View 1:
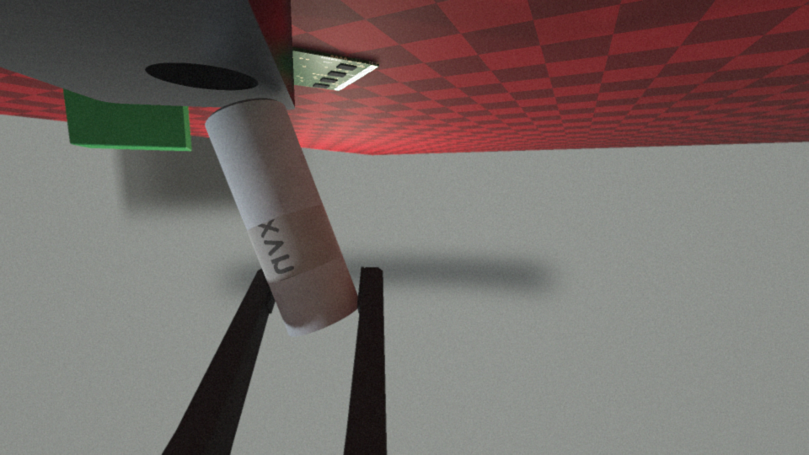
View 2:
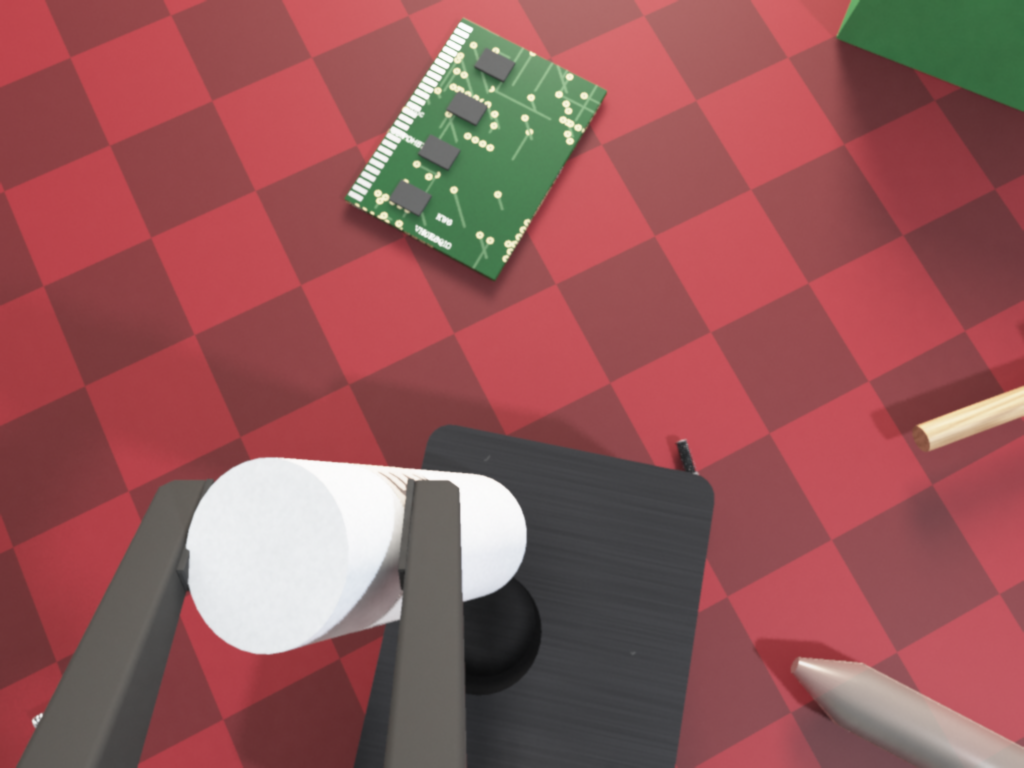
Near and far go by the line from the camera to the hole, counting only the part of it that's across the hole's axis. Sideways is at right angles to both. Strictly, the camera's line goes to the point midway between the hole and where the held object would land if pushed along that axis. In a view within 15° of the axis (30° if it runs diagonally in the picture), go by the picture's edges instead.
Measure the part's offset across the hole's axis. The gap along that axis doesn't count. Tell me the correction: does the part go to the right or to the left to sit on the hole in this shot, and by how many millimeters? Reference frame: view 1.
To the left, 8.6 millimeters
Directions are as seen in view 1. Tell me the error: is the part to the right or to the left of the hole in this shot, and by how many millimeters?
To the right, 8.6 millimeters
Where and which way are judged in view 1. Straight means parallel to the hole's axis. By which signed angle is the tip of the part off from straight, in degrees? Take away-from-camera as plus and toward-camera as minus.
+12.8°
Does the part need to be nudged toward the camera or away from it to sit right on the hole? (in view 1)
Toward it
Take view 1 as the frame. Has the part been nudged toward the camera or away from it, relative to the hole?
Away from it
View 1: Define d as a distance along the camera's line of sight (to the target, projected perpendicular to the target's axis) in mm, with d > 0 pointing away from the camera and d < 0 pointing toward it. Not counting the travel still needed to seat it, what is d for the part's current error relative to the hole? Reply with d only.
14.7
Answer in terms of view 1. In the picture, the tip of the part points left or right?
left
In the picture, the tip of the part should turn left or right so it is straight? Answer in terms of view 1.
right
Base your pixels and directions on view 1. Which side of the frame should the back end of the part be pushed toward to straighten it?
Left
